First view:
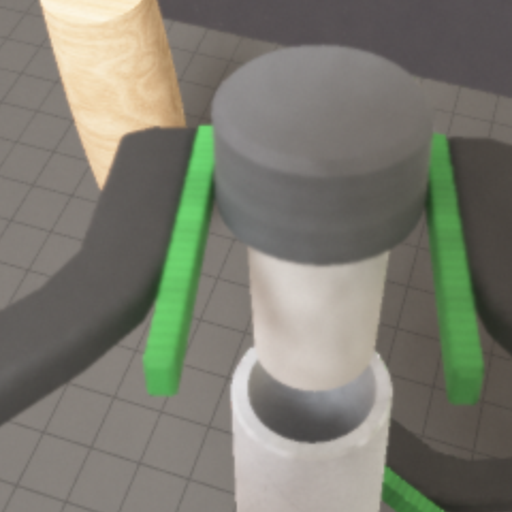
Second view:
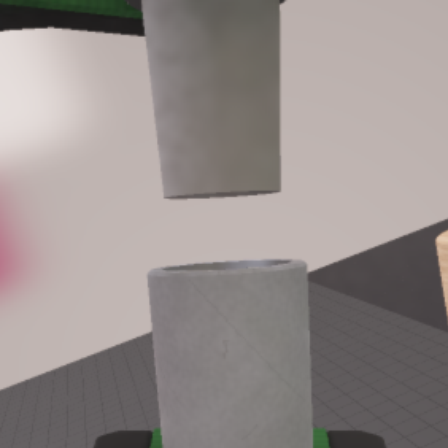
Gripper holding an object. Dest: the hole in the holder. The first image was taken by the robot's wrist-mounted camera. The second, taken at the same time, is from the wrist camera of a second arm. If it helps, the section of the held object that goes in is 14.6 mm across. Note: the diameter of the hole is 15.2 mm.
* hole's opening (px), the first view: [312, 385]
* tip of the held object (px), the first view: [315, 340]
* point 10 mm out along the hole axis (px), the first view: [314, 327]
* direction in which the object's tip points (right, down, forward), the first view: [-0.04, 0.83, 0.55]
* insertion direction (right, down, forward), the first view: [-0.04, 0.83, 0.55]
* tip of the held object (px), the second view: [222, 195]
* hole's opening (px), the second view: [227, 265]
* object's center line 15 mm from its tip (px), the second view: [214, 52]
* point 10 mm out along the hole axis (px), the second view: [221, 176]
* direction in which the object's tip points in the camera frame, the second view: [0.06, 0.97, 0.24]
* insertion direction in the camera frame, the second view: [0.06, 0.97, 0.24]
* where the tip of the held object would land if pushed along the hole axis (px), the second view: [226, 265]
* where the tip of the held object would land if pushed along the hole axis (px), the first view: [313, 385]
